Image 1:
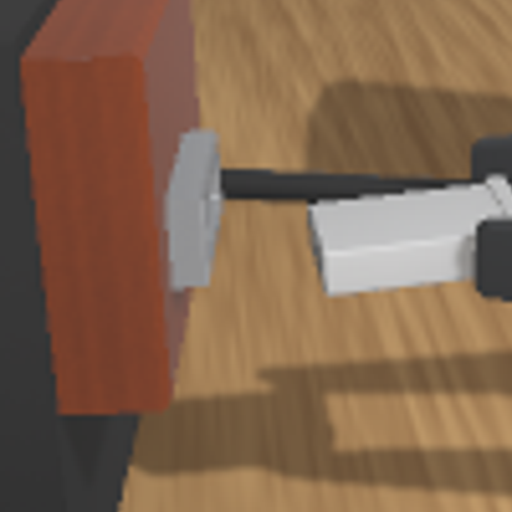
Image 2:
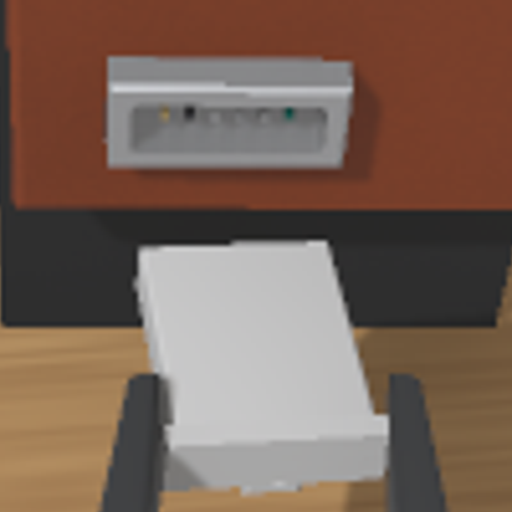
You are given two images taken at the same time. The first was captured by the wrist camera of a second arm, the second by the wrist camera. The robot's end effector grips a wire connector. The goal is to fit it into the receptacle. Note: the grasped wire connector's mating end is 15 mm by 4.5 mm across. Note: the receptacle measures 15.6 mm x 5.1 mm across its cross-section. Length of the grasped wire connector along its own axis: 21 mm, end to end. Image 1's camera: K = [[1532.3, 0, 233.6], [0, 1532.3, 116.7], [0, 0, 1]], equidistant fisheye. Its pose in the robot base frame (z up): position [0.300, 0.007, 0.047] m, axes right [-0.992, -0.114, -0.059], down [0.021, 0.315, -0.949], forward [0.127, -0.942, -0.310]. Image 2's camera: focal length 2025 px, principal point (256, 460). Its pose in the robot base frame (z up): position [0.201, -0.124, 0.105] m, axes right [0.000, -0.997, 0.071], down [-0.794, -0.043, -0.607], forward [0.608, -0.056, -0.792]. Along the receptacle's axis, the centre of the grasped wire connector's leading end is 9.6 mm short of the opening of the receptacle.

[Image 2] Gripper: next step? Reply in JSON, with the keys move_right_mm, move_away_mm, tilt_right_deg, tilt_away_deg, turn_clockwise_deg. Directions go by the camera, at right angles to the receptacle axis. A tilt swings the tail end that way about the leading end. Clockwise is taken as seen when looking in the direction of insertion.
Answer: {"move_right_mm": 0.5, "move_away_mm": -5.0, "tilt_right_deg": -6, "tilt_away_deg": 2, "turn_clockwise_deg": -3}

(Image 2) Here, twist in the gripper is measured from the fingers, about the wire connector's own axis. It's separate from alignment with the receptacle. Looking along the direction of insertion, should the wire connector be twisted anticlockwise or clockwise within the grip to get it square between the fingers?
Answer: anticlockwise

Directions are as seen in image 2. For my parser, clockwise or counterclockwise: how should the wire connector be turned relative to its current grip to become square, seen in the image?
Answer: counterclockwise

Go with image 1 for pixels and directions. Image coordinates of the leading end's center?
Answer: (315, 249)

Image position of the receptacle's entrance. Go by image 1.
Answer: (214, 205)

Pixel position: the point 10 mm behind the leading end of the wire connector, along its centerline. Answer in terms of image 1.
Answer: (415, 237)

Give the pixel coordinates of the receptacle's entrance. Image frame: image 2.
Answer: (228, 130)

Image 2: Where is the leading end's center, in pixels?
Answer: (231, 262)

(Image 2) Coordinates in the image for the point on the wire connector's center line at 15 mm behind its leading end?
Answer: (264, 404)

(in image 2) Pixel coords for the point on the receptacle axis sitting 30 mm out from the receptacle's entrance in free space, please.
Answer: (249, 425)

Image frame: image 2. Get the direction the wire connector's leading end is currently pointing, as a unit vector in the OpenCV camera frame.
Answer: [-0.17, -0.76, 0.62]

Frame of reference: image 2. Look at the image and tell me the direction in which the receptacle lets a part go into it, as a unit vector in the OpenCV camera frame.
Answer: [-0.06, -0.79, 0.60]

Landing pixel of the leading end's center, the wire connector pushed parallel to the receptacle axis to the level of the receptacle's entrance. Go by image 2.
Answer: (225, 175)

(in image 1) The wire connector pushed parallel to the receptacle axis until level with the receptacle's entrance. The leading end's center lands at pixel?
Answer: (217, 252)
